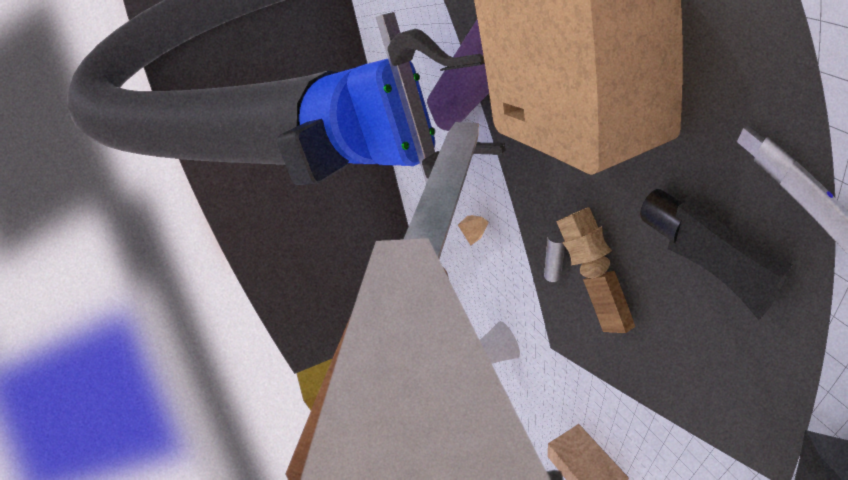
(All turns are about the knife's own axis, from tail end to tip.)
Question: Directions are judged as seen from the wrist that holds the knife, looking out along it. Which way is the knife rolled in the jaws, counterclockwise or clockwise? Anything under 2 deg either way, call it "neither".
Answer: counterclockwise
